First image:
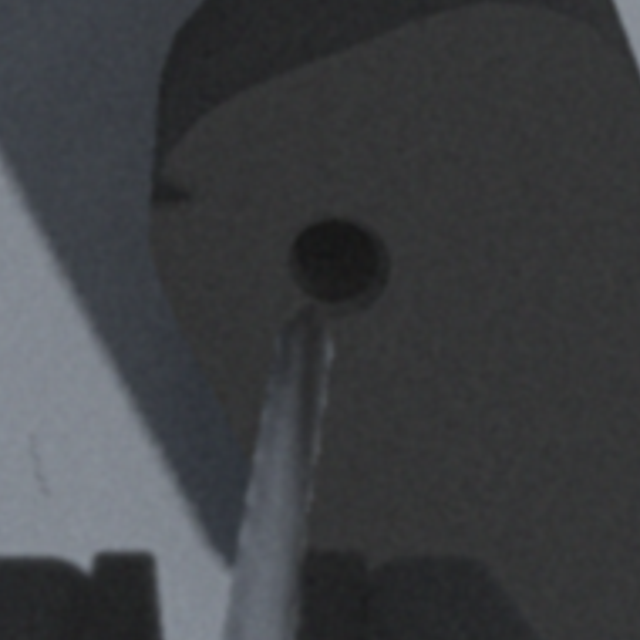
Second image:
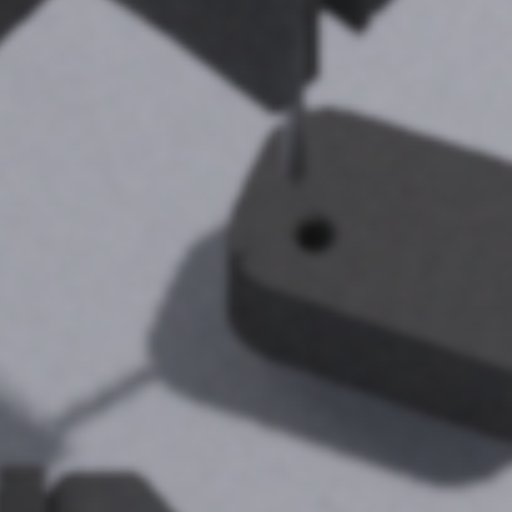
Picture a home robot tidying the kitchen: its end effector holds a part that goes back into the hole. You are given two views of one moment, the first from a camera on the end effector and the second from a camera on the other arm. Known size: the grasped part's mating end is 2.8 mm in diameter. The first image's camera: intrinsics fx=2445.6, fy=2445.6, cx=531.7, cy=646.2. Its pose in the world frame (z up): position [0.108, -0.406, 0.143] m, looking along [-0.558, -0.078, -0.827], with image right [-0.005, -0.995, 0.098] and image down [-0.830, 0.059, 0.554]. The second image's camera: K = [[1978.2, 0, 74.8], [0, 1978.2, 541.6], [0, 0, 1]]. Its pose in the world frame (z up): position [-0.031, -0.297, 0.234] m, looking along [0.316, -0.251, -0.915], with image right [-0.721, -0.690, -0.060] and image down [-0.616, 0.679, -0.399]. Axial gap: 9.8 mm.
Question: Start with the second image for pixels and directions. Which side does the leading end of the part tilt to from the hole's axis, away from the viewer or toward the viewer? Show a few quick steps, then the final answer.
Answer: If it were straight, the part would be seen about 34° from end-on
It's seen about 29° from end-on
Its tail end leans 34 - 29 = 5° toward the viewer, so its leading end points away from the viewer
=> Away
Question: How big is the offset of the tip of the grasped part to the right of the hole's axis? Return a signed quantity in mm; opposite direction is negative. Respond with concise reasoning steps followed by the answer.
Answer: Leading end at (295, 186), hole at (313, 233)
Gap along the axis ≈ 9.8 mm
Pushed straight in, it lands at (292, 230)
Its miss has a component of 21.4 px to the left
Scale that way ≈ 7.94 px/mm
Offset = 21.4 / 7.94 = 2.7 mm
=> -2.7
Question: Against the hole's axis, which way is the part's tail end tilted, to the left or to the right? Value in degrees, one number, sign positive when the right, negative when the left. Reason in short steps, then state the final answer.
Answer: Leading end at (295, 186)
10 mm back along its center line: (295, 144)
If it were straight, that would be at (299, 138)
The difference has a component of 4.0 px to the left
At about 8.55 px/mm, that's 4.0 / 8.55 = 0.5 mm
Its tail end leans asin(0.5 / 10) = 3° that way, so its leading end points to the right
=> -3
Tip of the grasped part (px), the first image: (310, 307)
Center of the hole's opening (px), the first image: (333, 266)
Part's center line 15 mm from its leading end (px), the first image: (286, 455)
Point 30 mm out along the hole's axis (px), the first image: (353, 550)
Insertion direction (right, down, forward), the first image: [-0.10, -0.55, 0.83]
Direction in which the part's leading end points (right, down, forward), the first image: [0.00, -0.57, 0.82]
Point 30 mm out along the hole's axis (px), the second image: (327, 89)
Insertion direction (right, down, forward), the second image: [0.06, 0.40, 0.91]
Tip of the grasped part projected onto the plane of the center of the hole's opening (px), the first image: (306, 228)
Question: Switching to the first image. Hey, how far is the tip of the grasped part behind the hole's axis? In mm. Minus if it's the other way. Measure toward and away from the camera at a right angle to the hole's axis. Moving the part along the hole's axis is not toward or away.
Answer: -2.3
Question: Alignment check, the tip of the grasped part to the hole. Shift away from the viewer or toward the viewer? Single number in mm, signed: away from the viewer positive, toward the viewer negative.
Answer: 2.3
